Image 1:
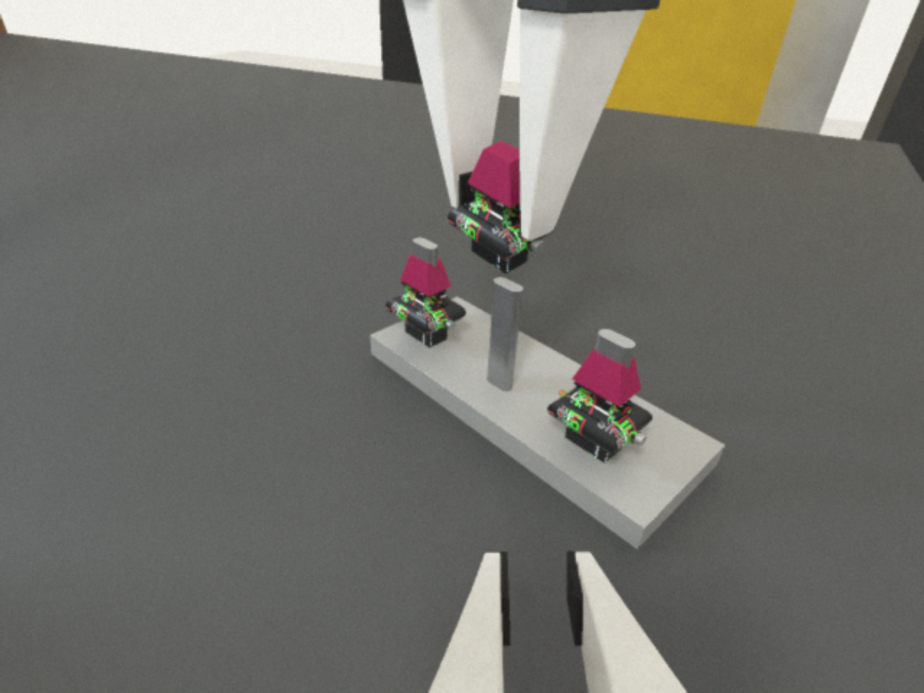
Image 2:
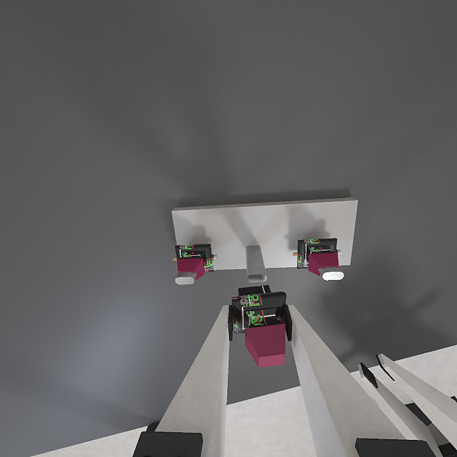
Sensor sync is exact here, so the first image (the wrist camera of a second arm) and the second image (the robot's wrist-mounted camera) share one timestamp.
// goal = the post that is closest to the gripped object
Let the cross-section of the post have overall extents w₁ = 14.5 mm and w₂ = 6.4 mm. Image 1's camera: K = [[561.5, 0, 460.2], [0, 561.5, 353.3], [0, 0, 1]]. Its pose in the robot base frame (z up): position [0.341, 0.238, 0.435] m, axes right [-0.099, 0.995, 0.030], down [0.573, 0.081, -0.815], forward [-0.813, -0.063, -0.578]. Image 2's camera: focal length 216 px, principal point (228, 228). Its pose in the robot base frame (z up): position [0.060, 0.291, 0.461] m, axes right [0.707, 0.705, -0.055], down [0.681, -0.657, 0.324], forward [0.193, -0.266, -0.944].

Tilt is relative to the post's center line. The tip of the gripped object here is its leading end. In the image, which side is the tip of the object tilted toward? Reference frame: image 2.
Left
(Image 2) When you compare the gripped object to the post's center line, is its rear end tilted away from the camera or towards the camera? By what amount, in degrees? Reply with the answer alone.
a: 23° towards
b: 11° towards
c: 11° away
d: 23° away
c
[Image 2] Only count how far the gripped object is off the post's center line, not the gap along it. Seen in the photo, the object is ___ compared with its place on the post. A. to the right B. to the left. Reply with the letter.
B
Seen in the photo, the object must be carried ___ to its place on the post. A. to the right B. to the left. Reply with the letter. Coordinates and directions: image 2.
A
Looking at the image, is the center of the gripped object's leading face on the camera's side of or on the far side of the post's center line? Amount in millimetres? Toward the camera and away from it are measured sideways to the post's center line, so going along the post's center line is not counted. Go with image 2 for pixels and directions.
Far side, 3 mm
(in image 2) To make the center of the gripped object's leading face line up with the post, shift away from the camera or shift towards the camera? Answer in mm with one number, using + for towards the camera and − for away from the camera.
+3
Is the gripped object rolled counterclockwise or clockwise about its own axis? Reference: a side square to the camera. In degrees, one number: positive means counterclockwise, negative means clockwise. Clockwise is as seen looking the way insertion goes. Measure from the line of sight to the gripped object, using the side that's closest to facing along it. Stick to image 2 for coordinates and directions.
-11
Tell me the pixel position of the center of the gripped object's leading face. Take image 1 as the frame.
(499, 256)
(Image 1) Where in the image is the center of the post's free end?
(508, 284)
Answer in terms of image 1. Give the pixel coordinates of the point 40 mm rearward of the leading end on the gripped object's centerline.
(504, 166)
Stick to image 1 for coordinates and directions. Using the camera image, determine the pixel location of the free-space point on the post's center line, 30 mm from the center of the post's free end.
(514, 216)
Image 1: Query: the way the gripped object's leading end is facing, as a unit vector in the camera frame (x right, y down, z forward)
[0.00, 0.67, 0.75]
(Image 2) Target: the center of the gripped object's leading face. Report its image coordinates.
(253, 293)
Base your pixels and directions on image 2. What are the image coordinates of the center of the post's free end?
(257, 278)
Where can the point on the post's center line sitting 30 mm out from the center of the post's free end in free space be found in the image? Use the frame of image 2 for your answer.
(260, 305)
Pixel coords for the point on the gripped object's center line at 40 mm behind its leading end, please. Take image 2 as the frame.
(268, 349)
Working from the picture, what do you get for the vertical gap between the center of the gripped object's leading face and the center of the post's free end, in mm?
13 mm
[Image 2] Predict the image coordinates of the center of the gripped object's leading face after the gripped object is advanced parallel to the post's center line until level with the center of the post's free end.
(252, 282)
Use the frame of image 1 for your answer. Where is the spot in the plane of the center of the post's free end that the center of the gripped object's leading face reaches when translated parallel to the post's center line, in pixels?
(496, 283)
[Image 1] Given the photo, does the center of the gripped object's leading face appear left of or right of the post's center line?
Left
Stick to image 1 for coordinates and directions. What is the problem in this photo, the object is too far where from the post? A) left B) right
A
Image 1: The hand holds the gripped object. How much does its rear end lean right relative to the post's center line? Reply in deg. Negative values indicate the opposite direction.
-1
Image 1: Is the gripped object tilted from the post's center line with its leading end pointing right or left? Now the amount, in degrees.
Right, 1°
